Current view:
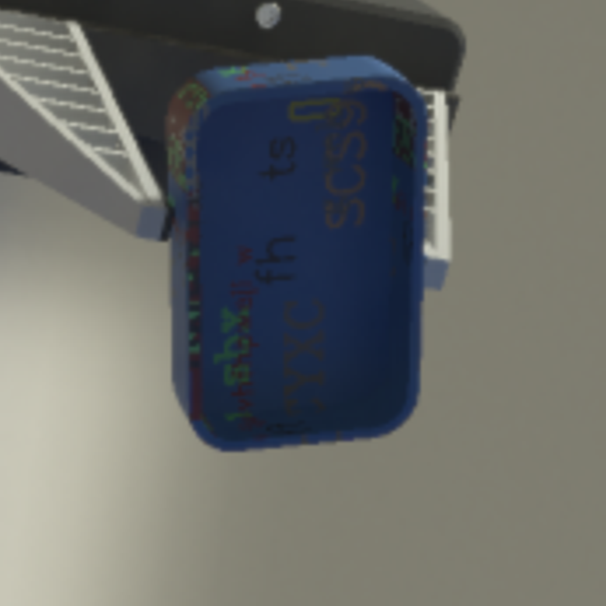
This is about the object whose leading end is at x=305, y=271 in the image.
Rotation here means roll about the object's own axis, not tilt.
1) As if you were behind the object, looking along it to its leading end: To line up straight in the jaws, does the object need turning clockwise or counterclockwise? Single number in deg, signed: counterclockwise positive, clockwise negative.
16
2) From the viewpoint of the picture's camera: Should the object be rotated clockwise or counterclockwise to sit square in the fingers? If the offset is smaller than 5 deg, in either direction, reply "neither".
Clockwise
